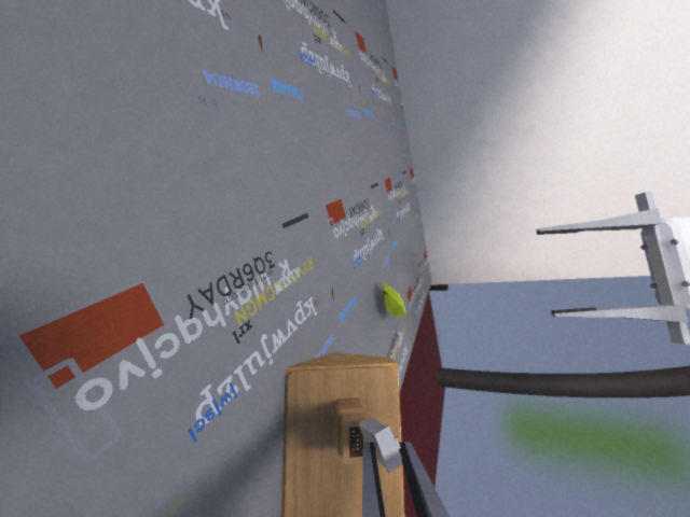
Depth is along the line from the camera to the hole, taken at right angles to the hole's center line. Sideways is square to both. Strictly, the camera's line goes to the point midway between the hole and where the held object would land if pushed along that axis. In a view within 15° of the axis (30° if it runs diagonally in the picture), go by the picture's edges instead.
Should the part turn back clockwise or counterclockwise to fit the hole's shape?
clockwise

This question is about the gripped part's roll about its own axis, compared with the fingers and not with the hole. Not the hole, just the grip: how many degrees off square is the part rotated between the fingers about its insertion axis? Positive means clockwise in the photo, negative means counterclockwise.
-23°

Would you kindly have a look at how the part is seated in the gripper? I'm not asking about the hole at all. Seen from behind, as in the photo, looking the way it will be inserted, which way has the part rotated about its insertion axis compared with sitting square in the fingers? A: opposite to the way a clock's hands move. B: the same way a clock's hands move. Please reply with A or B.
A

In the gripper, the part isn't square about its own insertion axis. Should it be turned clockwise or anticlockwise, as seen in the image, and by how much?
clockwise, 23°

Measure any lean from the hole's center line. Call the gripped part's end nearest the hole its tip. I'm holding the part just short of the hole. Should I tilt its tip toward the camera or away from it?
Toward the camera.

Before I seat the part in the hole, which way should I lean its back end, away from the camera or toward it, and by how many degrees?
Away from the camera, by 6 degrees.

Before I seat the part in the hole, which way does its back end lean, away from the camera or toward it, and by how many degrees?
Toward the camera, by 6 degrees.

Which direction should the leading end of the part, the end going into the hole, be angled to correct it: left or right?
right

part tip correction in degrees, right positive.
11

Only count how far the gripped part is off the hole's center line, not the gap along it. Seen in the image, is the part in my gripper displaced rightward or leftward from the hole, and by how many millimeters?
Rightward, 7.3 mm

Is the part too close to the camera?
Yes.

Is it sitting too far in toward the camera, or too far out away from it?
Too far in toward the camera
